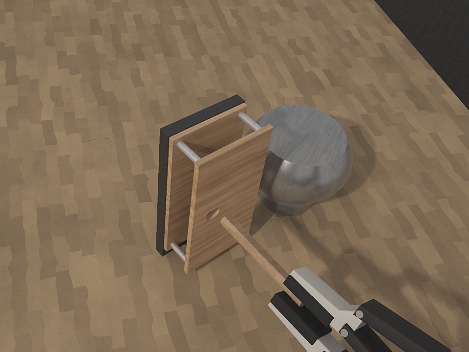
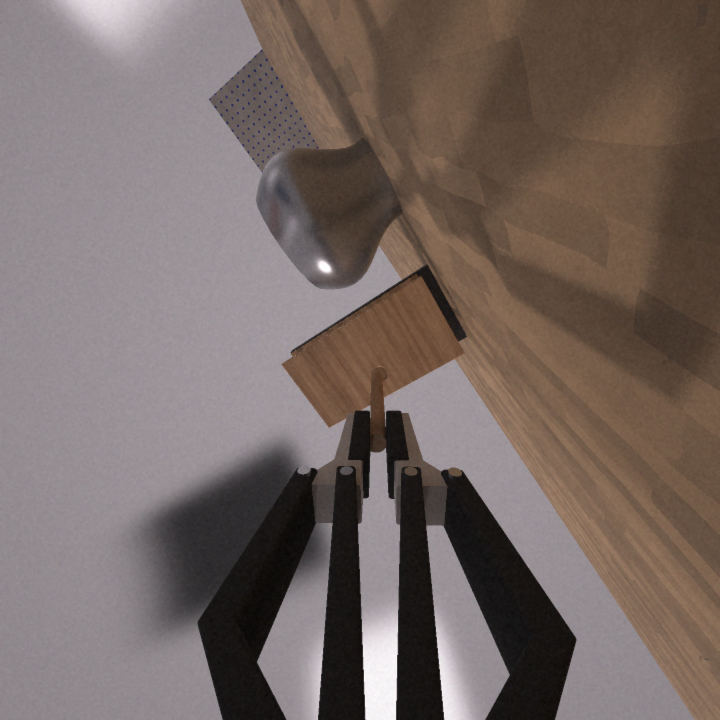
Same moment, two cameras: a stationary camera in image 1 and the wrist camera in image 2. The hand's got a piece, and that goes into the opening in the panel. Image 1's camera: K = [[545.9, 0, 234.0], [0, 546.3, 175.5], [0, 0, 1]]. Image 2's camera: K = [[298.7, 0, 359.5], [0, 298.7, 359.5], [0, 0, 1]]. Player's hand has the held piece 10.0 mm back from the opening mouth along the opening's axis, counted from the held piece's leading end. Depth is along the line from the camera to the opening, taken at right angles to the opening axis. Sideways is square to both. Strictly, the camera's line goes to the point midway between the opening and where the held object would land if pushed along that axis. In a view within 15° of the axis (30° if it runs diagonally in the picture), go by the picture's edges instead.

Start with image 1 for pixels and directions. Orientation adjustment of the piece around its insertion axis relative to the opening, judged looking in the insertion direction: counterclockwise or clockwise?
counterclockwise

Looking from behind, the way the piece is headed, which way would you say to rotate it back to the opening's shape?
Counterclockwise.

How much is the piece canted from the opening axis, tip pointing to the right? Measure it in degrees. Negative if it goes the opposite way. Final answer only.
1

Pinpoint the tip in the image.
(226, 219)

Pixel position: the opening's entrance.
(212, 213)

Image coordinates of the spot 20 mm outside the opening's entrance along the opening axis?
(231, 232)

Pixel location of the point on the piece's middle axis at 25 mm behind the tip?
(249, 243)

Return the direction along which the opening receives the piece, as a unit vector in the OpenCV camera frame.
[-0.65, -0.60, 0.46]

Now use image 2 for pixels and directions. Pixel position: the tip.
(375, 376)

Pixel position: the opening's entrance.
(379, 374)

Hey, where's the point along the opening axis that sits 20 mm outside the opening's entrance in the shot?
(380, 385)

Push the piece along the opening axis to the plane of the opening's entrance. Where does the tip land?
(375, 371)

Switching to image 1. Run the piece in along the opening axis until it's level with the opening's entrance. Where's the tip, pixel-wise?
(216, 209)
